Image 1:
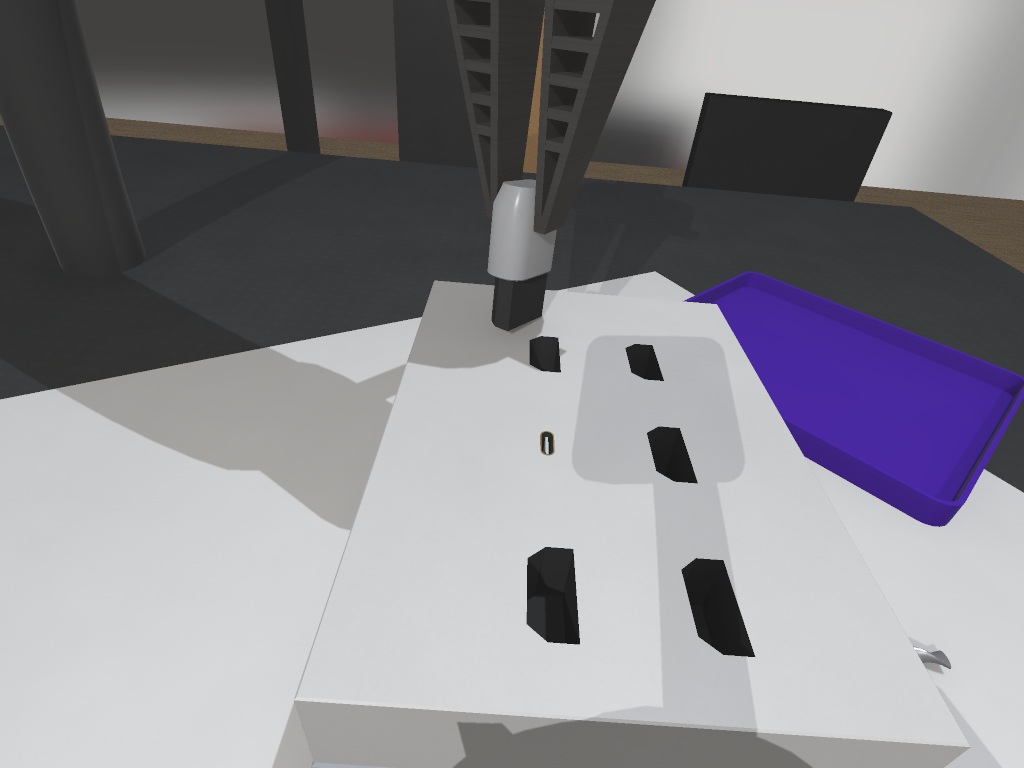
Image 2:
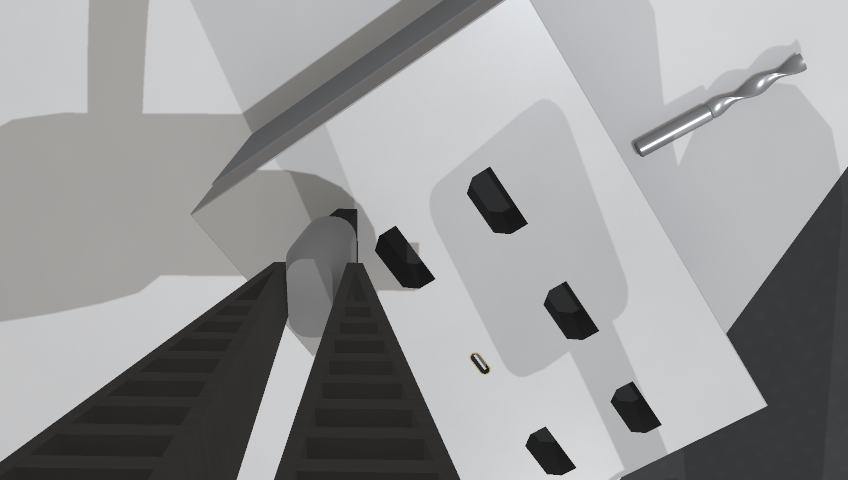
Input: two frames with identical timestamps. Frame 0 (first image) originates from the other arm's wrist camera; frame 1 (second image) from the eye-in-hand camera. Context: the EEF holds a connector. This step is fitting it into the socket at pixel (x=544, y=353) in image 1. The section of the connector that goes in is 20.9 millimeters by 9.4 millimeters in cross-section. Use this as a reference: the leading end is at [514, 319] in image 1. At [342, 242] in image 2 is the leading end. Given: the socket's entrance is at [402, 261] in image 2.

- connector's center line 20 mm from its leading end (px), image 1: [520, 264]
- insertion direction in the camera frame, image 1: [-0.08, 0.81, 0.59]
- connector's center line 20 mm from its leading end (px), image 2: [329, 264]
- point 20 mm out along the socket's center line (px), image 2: [400, 292]
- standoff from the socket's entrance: 2.6 mm
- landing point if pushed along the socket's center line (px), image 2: [342, 239]
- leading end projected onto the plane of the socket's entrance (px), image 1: [513, 326]
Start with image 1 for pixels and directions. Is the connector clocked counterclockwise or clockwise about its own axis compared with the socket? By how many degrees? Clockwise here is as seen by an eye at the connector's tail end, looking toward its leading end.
34° clockwise
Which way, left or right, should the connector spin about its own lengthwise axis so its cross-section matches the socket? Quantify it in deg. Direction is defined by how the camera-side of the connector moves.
34° right
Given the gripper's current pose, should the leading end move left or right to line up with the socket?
right
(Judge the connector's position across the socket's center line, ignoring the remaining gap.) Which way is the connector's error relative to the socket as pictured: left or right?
Left
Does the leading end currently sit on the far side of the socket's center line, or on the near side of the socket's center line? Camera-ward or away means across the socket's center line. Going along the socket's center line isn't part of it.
far side
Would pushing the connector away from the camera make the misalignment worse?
Yes
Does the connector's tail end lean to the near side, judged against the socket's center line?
no
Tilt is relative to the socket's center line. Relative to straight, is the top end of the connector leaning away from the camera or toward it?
It leans 8 degrees away from the camera.
